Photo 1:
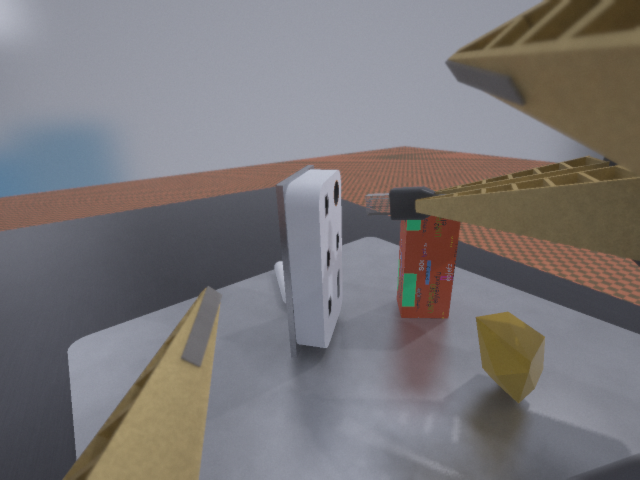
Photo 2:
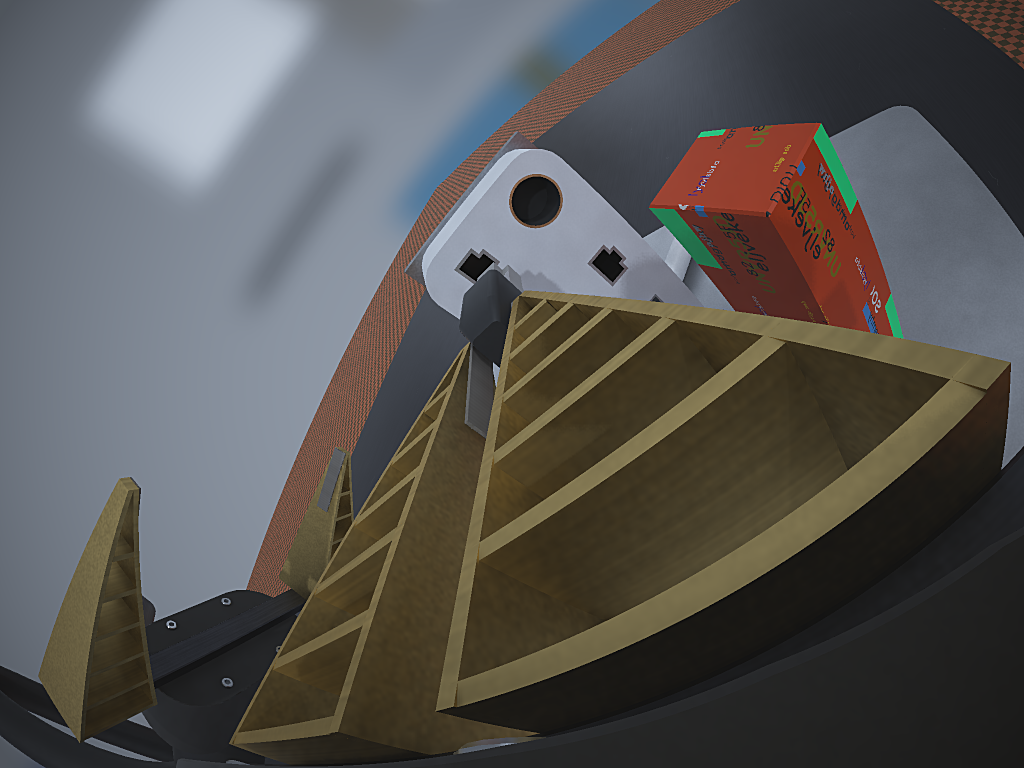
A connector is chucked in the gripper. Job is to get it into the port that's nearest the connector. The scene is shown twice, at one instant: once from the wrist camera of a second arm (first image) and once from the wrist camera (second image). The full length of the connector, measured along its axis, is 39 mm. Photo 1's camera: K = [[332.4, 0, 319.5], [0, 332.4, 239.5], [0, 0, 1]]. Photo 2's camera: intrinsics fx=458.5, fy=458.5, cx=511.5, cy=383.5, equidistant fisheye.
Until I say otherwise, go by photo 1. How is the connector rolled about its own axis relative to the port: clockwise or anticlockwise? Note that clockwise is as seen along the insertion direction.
Clockwise
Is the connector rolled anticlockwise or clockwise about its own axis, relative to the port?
Clockwise
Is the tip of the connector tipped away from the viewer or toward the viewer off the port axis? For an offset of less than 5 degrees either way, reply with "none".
Away
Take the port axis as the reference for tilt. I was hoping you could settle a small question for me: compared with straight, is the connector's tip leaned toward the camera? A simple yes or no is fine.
No
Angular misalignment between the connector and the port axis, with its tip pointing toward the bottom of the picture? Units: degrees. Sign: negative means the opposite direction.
3.2
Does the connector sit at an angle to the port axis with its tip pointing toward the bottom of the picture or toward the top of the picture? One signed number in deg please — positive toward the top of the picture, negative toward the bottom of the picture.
-3.2
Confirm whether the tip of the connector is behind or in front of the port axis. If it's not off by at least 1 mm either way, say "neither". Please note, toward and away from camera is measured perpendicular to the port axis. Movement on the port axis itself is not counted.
Behind
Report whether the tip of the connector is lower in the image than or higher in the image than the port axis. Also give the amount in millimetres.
1.2 mm higher
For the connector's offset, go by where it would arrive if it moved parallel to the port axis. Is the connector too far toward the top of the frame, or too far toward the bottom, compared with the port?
Too far toward the top
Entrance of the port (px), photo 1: (326, 205)
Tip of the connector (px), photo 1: (367, 204)
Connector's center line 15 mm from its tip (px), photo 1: (392, 203)
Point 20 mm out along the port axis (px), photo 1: (359, 206)
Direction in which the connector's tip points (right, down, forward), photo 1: [-0.90, -0.02, 0.44]
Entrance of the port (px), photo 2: (478, 271)
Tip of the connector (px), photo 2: (500, 283)
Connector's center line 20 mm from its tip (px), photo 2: (501, 312)
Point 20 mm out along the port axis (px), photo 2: (491, 288)
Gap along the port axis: 24.4 mm
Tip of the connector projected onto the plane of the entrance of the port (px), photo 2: (484, 263)
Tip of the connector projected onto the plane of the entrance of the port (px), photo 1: (327, 203)
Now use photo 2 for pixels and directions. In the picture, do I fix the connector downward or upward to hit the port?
Fix it downward in the picture.
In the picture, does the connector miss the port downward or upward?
It misses upward in the picture.
